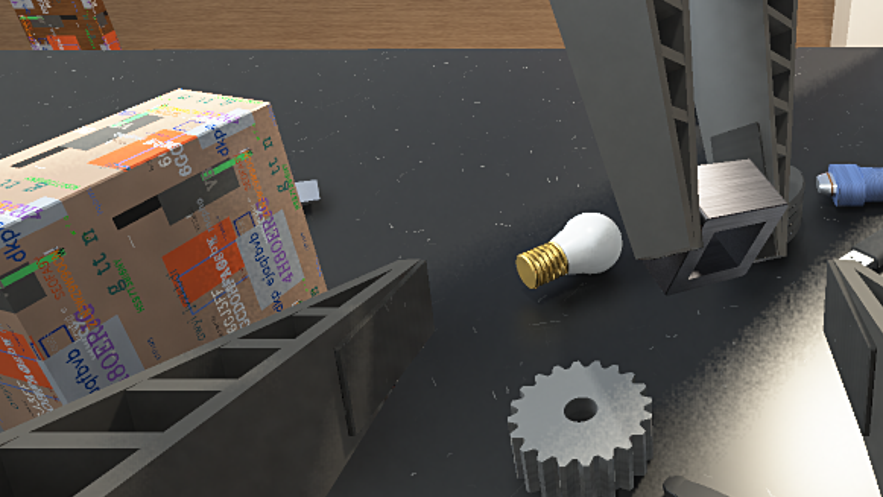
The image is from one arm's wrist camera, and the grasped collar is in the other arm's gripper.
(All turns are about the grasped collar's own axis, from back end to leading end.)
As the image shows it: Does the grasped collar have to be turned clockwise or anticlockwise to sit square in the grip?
clockwise
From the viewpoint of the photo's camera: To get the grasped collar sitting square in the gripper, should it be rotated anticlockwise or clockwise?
clockwise
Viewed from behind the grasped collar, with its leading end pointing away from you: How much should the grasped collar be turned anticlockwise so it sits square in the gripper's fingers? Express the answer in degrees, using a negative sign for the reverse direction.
+21
